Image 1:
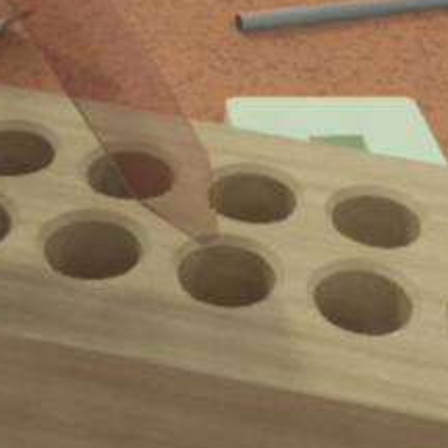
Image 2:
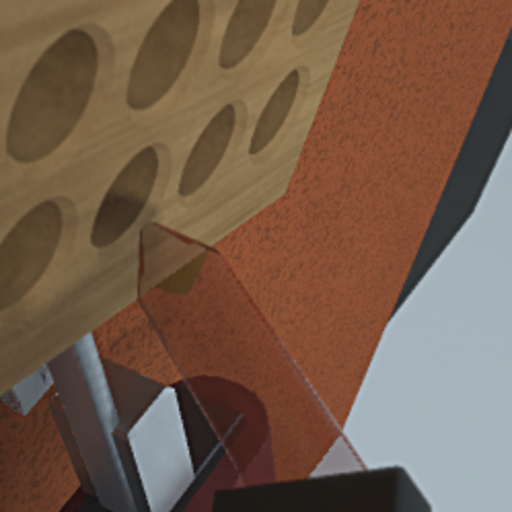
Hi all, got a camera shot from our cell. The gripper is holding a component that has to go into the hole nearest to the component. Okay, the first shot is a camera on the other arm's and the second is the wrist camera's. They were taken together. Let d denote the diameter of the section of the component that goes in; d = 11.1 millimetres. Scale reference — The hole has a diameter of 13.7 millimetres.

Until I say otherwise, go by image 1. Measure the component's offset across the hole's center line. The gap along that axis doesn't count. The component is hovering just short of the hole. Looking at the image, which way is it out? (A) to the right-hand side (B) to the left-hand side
B
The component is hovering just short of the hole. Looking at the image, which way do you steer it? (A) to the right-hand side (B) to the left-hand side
A
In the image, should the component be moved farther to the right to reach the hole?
Yes
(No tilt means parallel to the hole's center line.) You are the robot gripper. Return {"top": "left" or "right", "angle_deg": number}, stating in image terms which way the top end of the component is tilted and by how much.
{"top": "left", "angle_deg": 33}
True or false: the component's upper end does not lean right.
true
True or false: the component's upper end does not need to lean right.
false
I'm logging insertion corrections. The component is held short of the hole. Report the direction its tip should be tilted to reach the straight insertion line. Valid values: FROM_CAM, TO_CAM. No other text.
FROM_CAM
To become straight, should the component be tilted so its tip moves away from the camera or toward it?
It should be tilted so its tip moves away from the camera.
